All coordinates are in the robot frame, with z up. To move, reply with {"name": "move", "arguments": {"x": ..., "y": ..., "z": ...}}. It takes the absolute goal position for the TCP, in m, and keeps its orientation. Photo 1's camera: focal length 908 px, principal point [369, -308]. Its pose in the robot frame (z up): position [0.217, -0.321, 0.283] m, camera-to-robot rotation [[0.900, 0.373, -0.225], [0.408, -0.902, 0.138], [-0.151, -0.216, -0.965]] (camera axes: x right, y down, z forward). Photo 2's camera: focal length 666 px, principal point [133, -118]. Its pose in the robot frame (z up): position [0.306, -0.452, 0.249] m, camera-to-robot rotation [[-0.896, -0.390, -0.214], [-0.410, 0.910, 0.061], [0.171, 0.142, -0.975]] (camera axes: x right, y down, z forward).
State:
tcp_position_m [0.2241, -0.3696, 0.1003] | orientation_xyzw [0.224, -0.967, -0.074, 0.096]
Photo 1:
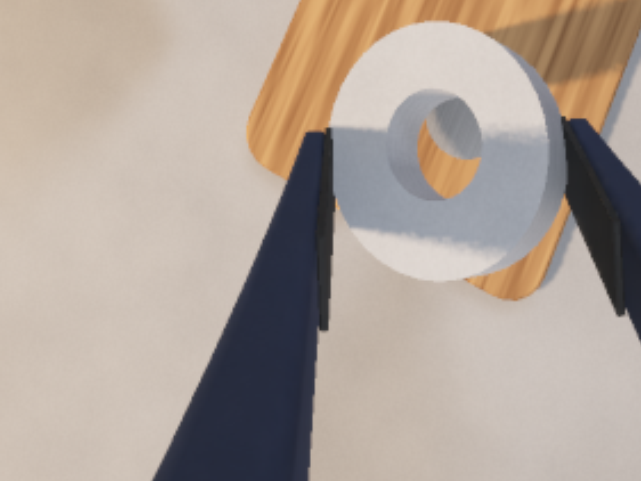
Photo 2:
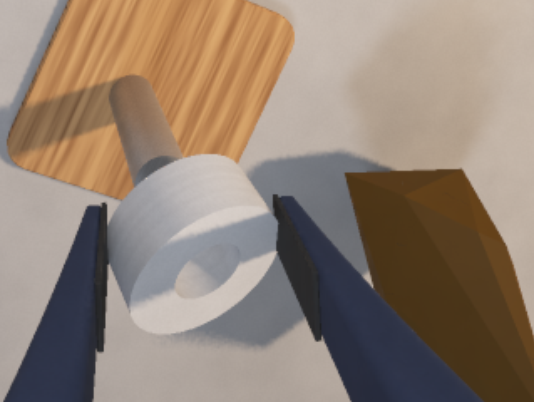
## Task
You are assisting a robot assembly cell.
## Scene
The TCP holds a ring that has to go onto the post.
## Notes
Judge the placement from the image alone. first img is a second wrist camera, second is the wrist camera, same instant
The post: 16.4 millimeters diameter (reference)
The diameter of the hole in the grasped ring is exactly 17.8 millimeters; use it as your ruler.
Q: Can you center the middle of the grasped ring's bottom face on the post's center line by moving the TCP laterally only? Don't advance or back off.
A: {"name": "move", "arguments": {"x": 0.2232, "y": -0.3680, "z": 0.1003}}
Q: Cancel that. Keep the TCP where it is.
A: {"name": "move", "arguments": {"x": 0.2241, "y": -0.3696, "z": 0.1003}}
